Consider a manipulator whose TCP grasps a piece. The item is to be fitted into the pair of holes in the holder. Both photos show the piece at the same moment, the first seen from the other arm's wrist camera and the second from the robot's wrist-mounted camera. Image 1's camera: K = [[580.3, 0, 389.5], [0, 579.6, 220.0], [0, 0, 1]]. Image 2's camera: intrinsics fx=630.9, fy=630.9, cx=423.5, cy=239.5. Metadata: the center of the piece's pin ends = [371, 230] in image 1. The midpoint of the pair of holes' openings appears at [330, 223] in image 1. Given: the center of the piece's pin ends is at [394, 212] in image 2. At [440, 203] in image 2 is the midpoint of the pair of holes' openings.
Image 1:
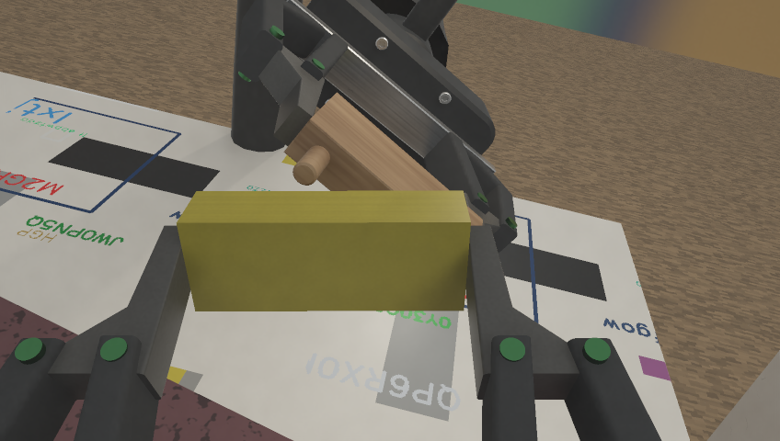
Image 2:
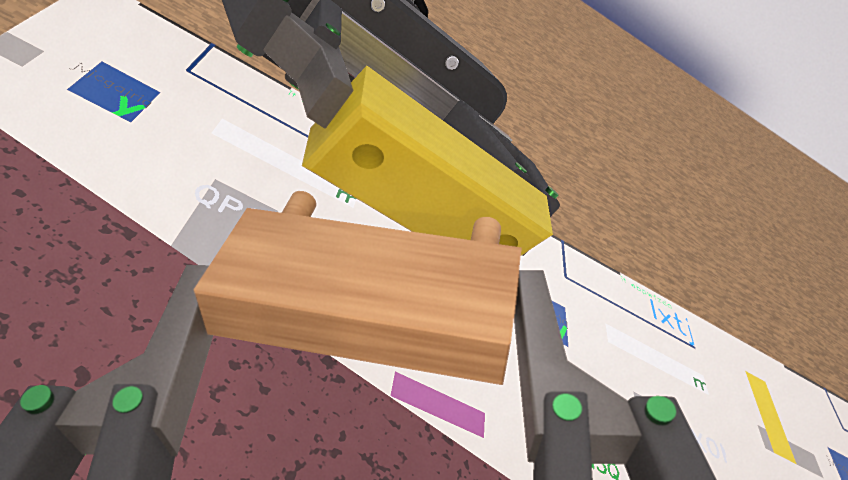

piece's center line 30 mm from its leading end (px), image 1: [394, 181]
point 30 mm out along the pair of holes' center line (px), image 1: [339, 169]
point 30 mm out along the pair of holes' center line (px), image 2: [440, 304]
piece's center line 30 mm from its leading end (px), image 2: [360, 307]
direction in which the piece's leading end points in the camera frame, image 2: [0.19, -0.64, 0.74]
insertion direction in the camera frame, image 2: [0.02, -0.73, 0.68]
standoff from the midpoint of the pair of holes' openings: 5 mm
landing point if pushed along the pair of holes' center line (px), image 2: [395, 196]
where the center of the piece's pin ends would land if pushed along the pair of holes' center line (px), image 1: [370, 242]
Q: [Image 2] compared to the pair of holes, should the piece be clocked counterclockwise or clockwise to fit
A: clockwise
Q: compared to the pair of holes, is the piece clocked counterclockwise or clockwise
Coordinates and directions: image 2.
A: counterclockwise
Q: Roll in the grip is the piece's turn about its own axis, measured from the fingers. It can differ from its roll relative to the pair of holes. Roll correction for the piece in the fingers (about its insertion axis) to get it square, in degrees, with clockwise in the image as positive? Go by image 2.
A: -2°
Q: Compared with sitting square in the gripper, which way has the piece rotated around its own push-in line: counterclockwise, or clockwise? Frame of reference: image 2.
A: It has rotated clockwise, by 2 degrees.
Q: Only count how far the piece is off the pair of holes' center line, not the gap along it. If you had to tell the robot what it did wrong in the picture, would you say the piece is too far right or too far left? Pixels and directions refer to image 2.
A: I'd say it's too far left.
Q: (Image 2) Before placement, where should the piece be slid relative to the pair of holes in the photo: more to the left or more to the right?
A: It should be slid more to the right.
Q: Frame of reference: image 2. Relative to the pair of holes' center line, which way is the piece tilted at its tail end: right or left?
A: left
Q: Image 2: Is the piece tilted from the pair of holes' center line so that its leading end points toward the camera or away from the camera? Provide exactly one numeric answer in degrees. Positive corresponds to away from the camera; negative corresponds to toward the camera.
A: +6
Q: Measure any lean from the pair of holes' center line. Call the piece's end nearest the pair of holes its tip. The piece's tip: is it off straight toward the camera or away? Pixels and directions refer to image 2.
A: Away, by 6°.
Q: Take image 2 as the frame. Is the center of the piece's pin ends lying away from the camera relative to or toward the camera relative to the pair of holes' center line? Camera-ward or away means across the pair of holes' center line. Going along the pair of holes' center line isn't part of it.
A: toward
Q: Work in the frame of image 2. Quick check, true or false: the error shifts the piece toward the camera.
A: True
